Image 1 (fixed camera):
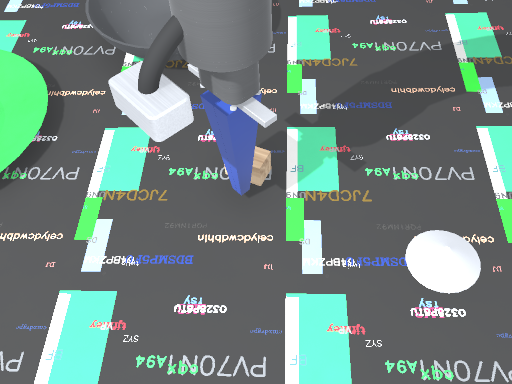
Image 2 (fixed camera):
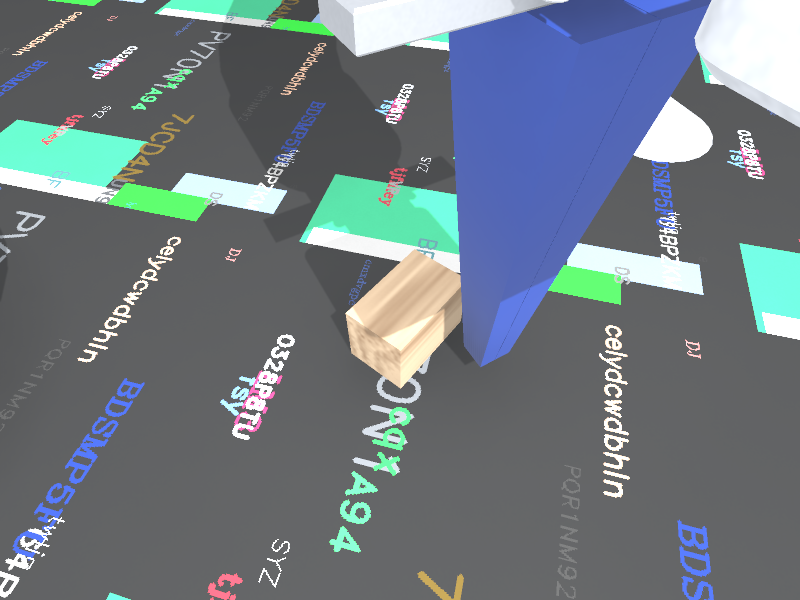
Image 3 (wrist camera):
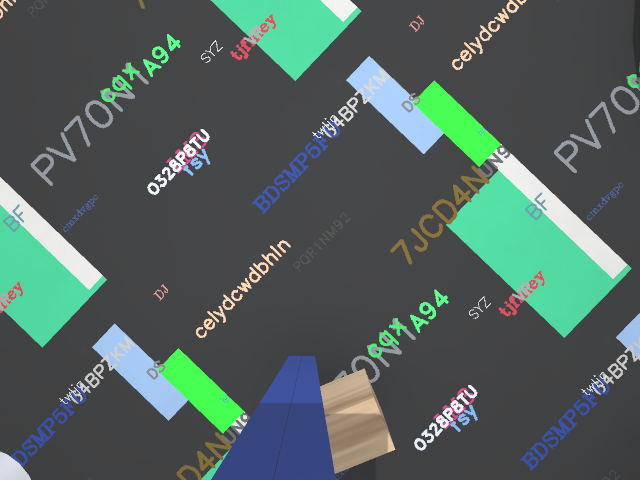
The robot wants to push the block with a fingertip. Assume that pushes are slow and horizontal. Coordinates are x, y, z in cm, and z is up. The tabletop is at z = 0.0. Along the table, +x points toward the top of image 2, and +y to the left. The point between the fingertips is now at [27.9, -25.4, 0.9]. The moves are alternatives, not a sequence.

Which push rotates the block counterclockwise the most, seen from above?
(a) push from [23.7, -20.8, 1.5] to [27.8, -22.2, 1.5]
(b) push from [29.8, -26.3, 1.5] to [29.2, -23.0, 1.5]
(b)
